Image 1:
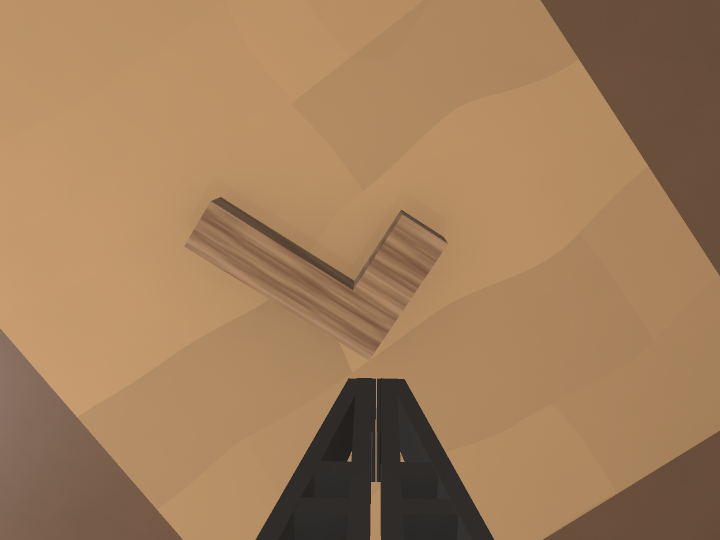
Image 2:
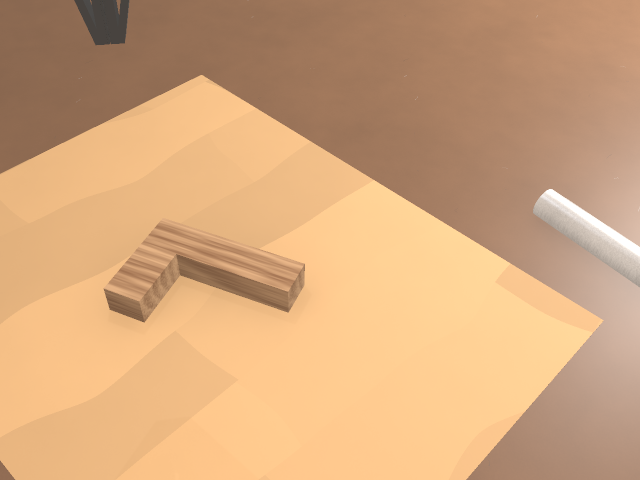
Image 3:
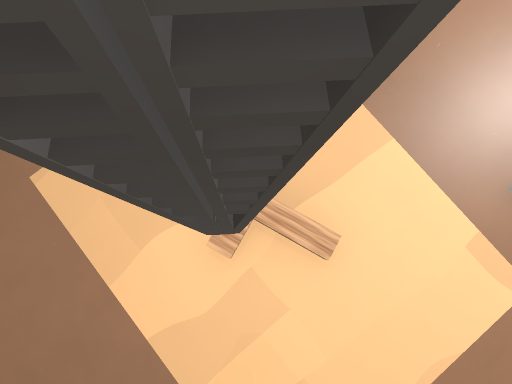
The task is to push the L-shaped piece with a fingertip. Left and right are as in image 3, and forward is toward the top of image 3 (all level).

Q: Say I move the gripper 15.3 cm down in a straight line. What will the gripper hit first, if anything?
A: The L-shaped piece
